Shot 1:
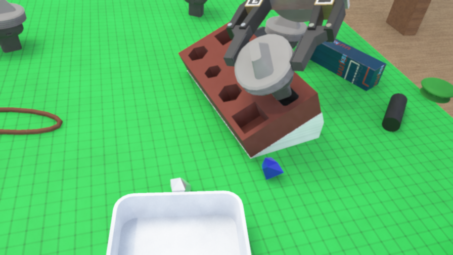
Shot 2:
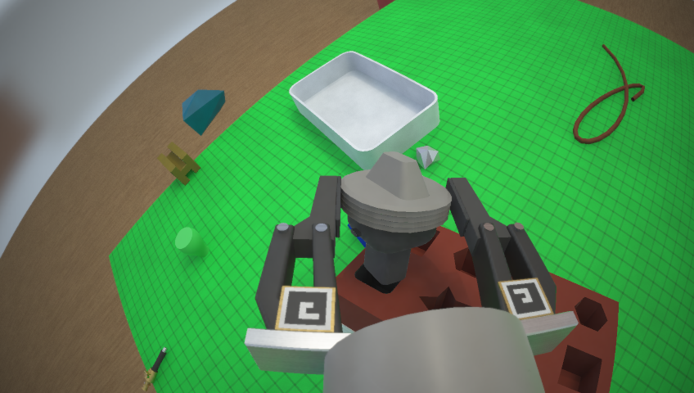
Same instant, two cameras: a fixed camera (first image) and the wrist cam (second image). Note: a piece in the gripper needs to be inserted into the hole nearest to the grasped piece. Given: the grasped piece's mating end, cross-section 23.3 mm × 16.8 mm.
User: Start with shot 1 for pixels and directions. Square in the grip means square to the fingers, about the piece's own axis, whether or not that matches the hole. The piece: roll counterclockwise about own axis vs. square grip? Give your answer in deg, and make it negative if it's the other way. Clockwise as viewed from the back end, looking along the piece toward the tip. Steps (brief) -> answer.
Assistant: Across its tip, its midline runs from (274, 91) to (289, 86)
Square in the fingers, that would run from (275, 88) to (289, 89)
So it's rolled about 27° counterclockwise
So: 27
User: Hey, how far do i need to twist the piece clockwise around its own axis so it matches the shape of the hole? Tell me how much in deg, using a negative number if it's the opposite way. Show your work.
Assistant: Across its tip, its midline runs from (274, 91) to (289, 86)
Matched to the hole, that would run from (276, 94) to (288, 83)
So it's rolled about 26° clockwise
So: -26
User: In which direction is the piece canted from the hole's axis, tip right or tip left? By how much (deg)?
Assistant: right, 11 degrees
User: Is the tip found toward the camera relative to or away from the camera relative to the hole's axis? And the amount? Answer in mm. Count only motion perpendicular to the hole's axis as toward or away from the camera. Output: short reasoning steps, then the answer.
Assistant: Shot 1: tip at (282, 89), hole at (285, 94)
Shot 2: tip at (384, 271), hole at (378, 275)
Let g be the gap along the axis, d the offset away from shot 1's camera, and s the offset to the right in shot 1
s ≈ -1.2 mm
In shot 1 it looks 6.4 mm out along the axis: 0.67 g + 0.74 d = 6.4
In shot 2 it looks 2.4 mm out along the axis: 0.63 g - 0.61 d - 0.48 s = 2.4
Solving: g = 6.0 mm, d = 3.2 mm
So: away, 3.2 mm
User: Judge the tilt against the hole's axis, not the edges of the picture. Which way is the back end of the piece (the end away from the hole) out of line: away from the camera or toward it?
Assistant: Toward it
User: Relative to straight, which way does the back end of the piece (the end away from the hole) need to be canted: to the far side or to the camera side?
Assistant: Far side
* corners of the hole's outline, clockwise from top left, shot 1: (271, 92), (286, 83), (300, 97), (284, 106)
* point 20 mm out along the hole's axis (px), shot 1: (281, 81)
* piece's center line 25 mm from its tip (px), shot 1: (273, 76)
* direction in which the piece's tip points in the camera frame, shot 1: [0.47, 0.39, 0.79]
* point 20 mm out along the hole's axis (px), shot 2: (380, 252)
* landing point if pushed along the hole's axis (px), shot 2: (383, 278)
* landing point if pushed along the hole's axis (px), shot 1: (283, 92)
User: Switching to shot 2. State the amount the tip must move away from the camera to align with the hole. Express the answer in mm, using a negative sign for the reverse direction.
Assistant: 1.8
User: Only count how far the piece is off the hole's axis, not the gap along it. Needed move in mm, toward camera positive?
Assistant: -1.8 mm
